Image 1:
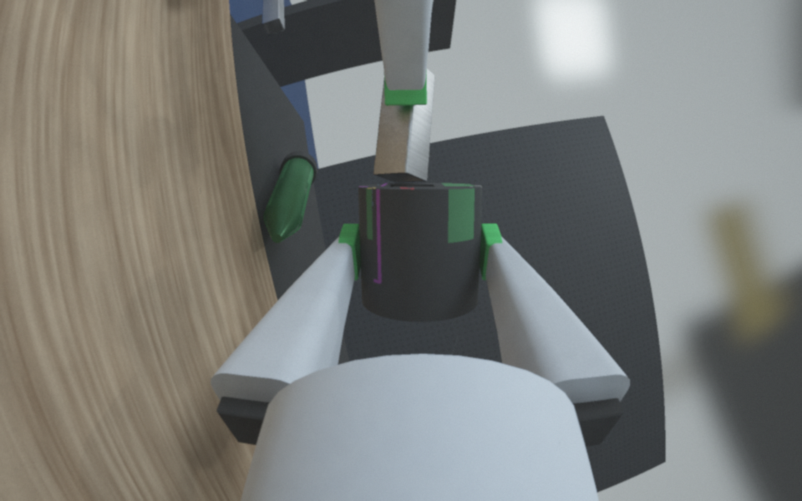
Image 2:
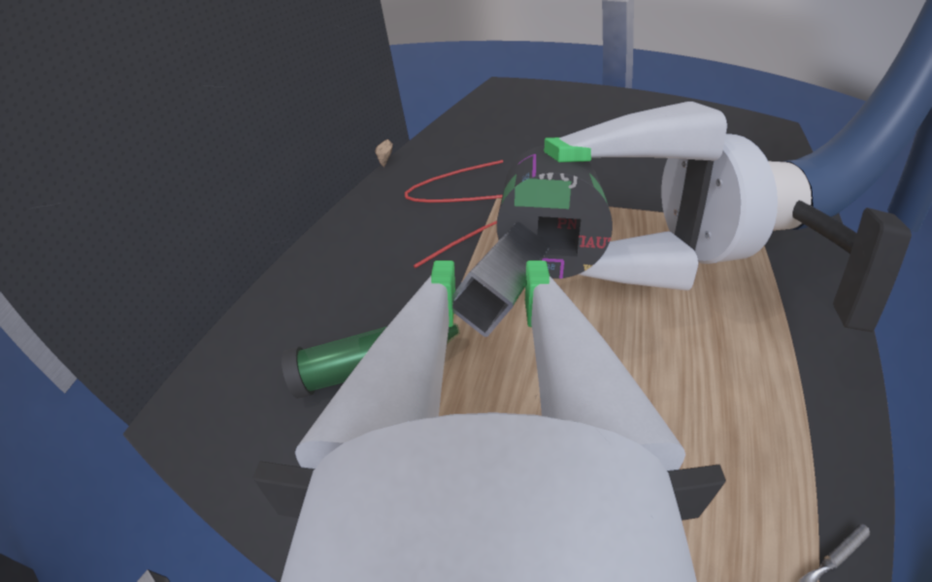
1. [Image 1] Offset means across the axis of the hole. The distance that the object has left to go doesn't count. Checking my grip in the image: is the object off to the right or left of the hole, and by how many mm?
Left, 5.1 mm
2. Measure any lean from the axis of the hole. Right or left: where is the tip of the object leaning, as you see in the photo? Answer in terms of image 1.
left
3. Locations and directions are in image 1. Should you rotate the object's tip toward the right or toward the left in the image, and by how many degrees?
Toward the right, 5°
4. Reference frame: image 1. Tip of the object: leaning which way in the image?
Left
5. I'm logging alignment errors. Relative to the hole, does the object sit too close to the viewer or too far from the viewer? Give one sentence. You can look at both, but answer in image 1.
It sits too far from the viewer.
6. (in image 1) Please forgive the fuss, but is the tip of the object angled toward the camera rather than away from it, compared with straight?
Yes
